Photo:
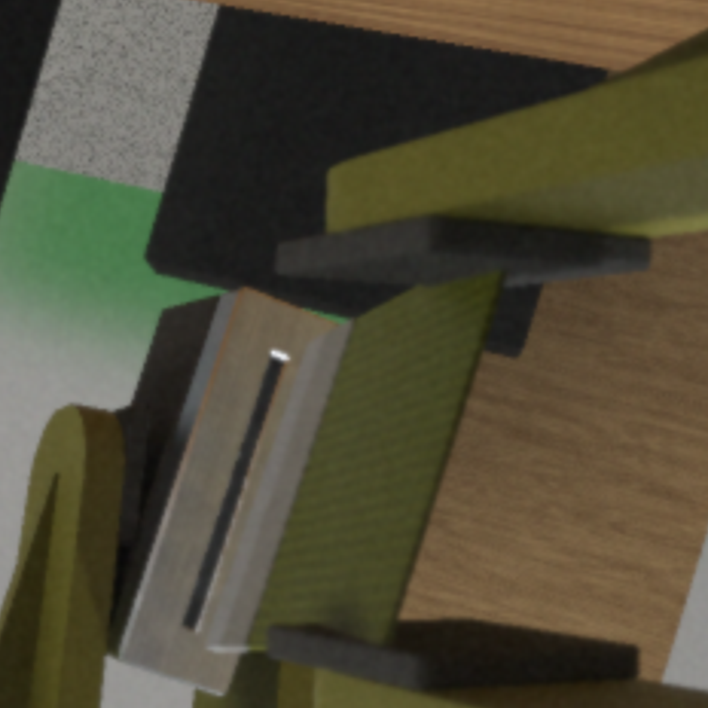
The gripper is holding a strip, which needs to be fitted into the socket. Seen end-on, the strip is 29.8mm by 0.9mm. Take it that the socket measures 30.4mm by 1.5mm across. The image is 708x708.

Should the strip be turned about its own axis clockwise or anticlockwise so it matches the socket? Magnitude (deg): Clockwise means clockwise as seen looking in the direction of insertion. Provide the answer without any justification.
anticlockwise, 2.8°
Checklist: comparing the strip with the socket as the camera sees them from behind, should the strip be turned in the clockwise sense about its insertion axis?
No
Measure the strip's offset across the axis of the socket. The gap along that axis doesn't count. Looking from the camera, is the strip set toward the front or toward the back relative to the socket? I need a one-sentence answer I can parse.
It is set toward the front.
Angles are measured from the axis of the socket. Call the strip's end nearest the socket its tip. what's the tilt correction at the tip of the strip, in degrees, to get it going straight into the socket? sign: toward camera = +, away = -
+4.9°
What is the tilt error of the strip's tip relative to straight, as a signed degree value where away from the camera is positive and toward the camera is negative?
+4.9°
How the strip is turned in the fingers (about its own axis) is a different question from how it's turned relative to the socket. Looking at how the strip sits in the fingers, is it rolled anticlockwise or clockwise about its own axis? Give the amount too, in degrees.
clockwise, 20.6°
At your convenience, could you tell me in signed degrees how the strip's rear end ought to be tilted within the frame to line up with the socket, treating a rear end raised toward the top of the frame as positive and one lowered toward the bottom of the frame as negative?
-7.6°
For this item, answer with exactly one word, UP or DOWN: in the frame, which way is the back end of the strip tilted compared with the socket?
UP
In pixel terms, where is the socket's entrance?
(235, 491)
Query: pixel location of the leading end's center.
(261, 493)
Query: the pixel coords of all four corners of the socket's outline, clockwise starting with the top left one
(273, 354), (286, 359), (196, 630), (183, 625)
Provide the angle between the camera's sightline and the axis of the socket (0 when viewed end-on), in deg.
24.3°
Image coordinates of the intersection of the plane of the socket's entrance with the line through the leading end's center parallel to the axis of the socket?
(171, 487)
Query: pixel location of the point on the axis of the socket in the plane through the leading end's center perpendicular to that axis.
(335, 498)
